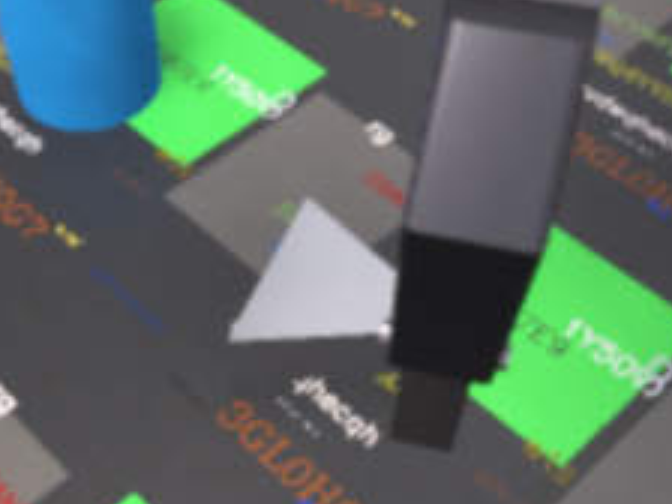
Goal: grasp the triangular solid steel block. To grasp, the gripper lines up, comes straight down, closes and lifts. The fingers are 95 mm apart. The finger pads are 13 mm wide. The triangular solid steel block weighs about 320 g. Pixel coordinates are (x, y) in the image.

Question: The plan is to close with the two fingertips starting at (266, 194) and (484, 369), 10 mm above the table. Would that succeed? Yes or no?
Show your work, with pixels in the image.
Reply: Way in: clear.
The fingers overlap it by 12 mm from their tips.
Width at the pads: 67 mm
Once gripped, the pads press on it head-on.
Weight: about 320 g
Center of mass: (329, 309), 17 mm horizontally from the middle of where it's gripped
The pads can hold that.
Answer: Yes
